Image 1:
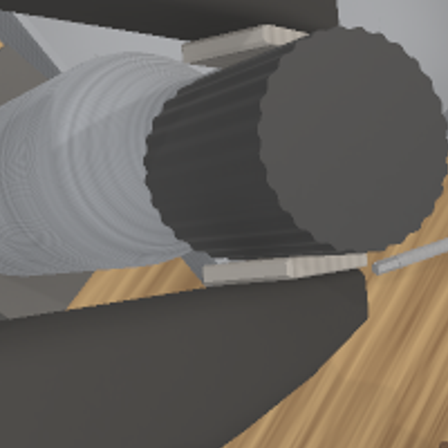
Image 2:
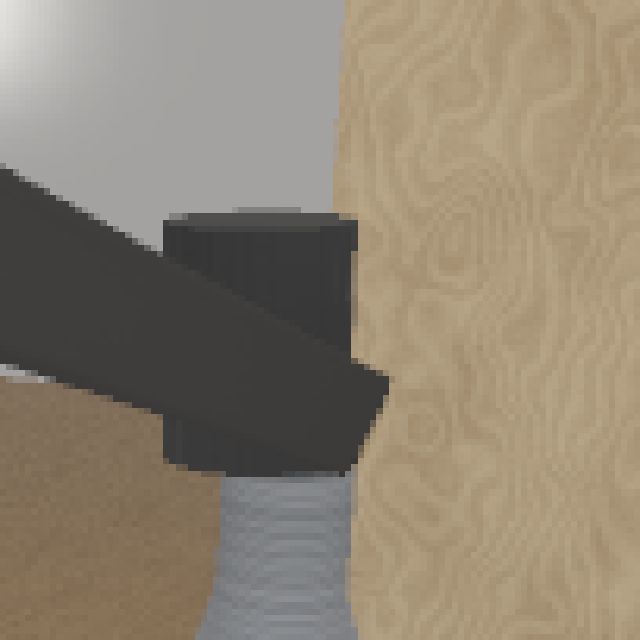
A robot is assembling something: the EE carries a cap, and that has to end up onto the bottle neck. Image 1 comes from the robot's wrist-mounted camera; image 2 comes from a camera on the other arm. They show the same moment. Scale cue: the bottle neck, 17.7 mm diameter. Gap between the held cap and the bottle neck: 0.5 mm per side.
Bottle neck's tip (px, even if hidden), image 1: x=264, y=122
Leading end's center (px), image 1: x=233, y=167
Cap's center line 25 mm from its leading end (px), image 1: x=339, y=143
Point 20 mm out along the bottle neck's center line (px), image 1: x=351, y=97
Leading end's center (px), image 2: x=254, y=455
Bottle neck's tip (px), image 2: x=288, y=466
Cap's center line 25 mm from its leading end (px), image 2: x=258, y=253
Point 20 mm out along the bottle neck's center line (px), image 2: x=298, y=312
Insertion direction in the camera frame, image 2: [-0.02, 0.94, 0.34]
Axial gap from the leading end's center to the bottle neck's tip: 3 mm
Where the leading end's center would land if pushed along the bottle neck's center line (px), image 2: x=253, y=478
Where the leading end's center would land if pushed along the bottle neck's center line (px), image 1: x=222, y=169

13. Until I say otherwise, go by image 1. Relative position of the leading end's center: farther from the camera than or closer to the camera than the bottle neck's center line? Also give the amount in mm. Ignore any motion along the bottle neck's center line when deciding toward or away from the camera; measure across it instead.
Closer, 8 mm

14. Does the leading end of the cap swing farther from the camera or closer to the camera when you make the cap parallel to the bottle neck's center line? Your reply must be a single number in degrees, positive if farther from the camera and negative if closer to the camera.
-2
